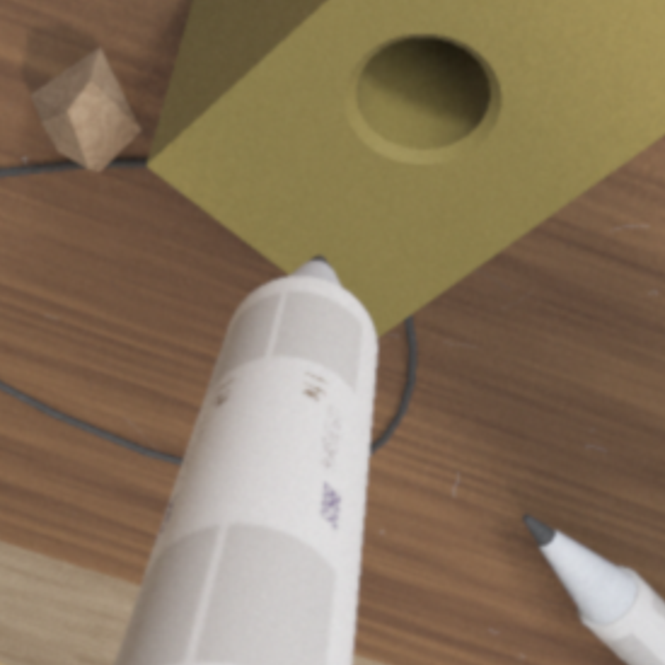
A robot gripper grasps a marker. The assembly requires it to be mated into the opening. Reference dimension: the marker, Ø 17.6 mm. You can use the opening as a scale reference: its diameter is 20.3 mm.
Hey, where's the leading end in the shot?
(319, 260)

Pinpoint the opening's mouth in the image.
(422, 101)

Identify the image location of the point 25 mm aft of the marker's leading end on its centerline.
(307, 319)

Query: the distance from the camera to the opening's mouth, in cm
25.3 cm

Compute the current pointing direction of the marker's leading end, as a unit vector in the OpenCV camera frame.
[0.14, -0.37, 0.92]

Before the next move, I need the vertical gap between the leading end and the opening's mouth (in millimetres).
36.9 mm

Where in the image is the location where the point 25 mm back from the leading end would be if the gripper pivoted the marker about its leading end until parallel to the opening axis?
(300, 387)

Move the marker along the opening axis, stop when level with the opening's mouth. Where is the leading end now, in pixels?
(342, 106)

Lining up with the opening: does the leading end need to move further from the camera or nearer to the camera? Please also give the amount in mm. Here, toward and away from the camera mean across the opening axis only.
nearer, 2.4 mm

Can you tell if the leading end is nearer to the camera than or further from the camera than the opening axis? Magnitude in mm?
further, 2.4 mm

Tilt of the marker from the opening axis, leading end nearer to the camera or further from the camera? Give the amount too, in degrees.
further, 23°

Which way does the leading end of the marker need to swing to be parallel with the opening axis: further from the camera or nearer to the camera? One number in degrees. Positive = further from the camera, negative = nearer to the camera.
-23
